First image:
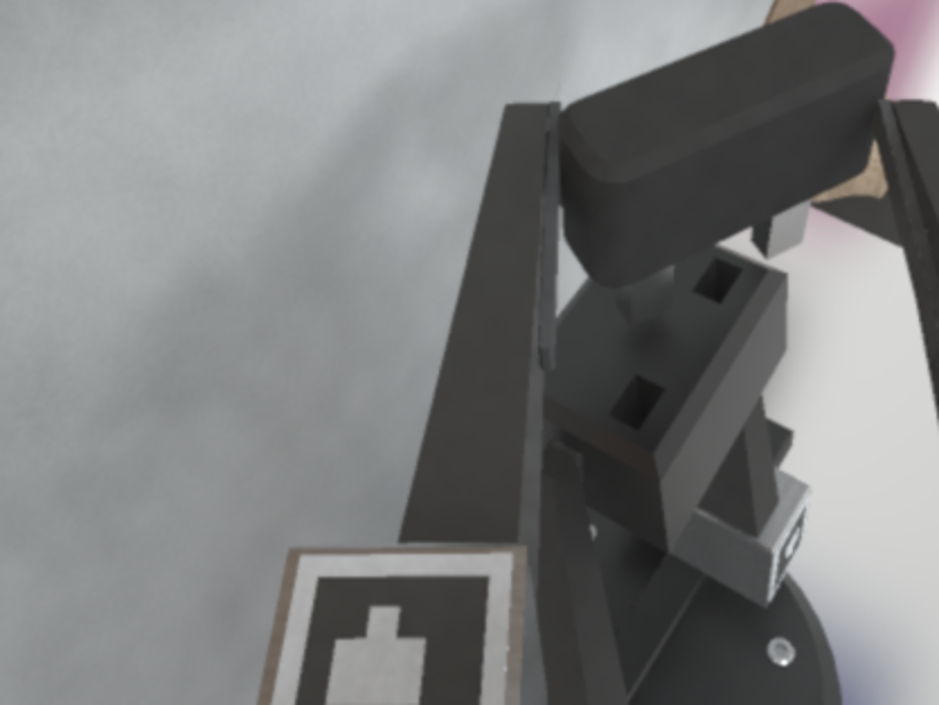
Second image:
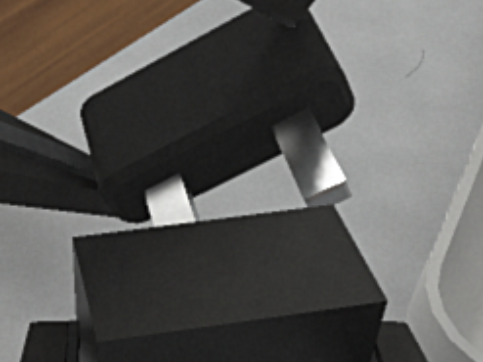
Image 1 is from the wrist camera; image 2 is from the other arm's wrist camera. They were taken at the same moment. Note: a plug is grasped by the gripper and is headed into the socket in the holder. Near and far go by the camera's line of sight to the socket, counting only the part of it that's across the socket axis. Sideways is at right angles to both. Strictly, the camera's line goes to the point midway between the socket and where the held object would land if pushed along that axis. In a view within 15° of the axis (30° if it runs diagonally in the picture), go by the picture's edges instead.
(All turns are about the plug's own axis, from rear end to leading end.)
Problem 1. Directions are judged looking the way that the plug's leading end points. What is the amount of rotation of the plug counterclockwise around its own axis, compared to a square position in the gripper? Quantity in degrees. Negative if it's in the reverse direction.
29
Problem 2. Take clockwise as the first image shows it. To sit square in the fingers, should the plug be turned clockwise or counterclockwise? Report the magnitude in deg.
29 degrees clockwise
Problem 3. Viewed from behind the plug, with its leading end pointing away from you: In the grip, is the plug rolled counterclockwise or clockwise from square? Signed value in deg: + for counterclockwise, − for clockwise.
29
